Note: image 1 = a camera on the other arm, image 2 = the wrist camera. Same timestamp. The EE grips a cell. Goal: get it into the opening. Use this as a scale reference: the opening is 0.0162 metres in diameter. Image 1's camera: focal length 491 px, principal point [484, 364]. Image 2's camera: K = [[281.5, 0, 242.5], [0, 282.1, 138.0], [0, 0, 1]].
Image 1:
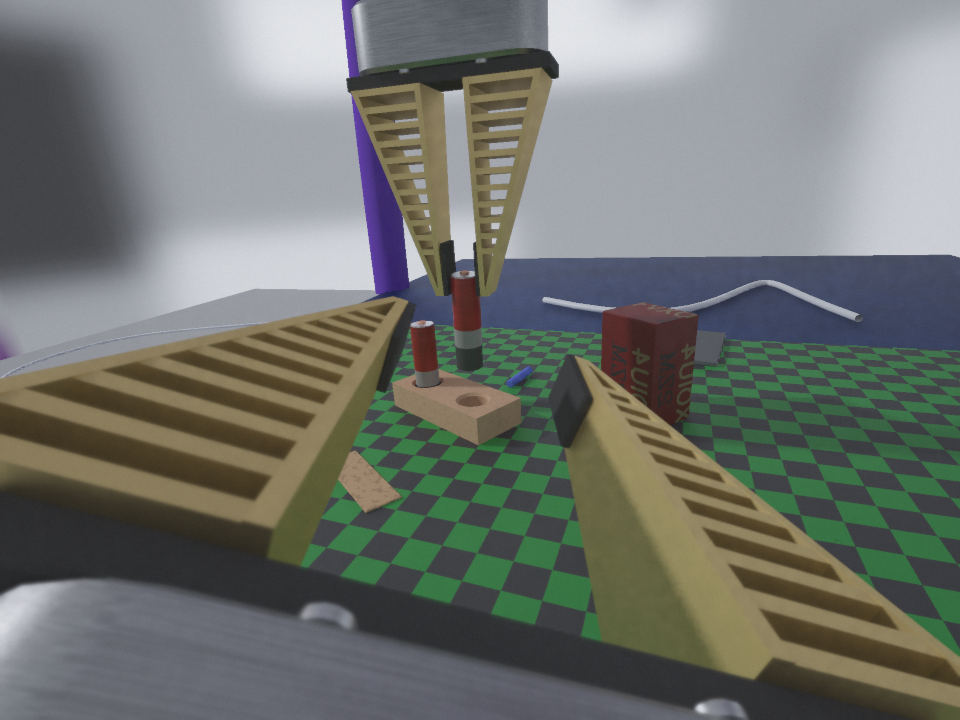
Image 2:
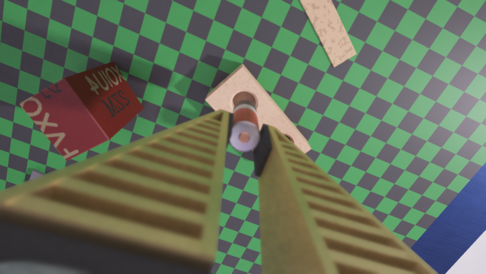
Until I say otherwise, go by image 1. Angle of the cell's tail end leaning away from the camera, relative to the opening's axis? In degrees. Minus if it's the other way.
-5
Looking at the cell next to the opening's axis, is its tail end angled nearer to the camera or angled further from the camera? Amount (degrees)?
5° nearer
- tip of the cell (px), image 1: [469, 366]
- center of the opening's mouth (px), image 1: [473, 399]
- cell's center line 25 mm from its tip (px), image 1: [467, 322]
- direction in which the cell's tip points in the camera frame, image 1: [0.04, 0.91, 0.42]
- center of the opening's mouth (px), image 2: [243, 103]
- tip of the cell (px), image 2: [244, 111]
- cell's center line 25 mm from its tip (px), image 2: [244, 122]
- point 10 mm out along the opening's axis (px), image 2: [244, 107]
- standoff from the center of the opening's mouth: 20.0 mm
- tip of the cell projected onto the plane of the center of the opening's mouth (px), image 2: [244, 102]
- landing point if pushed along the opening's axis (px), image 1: [472, 400]
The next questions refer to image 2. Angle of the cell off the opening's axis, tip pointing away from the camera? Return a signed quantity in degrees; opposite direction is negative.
5
